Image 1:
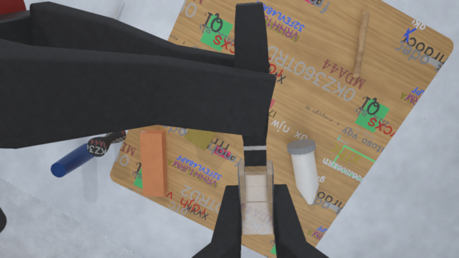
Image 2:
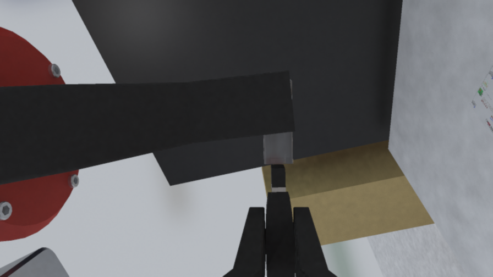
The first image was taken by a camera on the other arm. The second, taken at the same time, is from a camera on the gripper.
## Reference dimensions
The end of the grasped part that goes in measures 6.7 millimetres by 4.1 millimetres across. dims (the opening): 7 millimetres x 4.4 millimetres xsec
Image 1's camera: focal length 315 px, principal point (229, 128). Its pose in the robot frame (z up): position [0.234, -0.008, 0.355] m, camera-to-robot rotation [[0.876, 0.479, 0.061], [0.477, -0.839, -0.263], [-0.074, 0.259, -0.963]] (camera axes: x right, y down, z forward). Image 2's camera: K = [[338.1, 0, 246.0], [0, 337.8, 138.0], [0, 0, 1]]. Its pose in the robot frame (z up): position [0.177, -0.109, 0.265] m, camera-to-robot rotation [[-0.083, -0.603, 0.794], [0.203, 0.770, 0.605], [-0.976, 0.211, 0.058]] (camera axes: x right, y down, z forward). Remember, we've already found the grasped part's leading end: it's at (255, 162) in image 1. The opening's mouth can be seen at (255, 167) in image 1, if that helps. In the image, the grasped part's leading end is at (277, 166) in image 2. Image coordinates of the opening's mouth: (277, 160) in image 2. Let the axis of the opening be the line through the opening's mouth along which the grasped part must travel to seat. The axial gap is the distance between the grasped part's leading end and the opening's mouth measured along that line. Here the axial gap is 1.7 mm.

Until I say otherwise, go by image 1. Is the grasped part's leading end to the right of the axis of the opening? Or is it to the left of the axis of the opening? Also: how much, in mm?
Right, 0.1 mm
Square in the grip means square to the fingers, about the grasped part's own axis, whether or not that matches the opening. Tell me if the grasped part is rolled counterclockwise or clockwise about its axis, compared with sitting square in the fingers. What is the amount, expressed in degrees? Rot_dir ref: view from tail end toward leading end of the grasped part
Clockwise, 2°
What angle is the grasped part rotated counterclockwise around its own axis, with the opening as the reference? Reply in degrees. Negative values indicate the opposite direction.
0
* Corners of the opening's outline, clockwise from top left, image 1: (244, 164), (266, 163), (267, 171), (244, 171)
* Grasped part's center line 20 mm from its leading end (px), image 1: (253, 102)
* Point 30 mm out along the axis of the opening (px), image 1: (251, 74)
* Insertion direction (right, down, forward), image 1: [0.07, 0.90, 0.43]
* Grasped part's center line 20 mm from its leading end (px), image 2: (279, 229)
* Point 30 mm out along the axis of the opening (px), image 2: (279, 255)
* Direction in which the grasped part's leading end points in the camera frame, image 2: [-0.03, -0.99, -0.11]
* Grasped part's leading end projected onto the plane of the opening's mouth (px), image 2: (277, 160)
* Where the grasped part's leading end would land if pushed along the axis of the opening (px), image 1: (255, 167)
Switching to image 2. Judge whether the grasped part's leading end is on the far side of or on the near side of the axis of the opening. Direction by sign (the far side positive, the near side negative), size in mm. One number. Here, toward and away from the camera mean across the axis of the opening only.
0.1
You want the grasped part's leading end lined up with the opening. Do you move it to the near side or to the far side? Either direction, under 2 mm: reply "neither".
neither
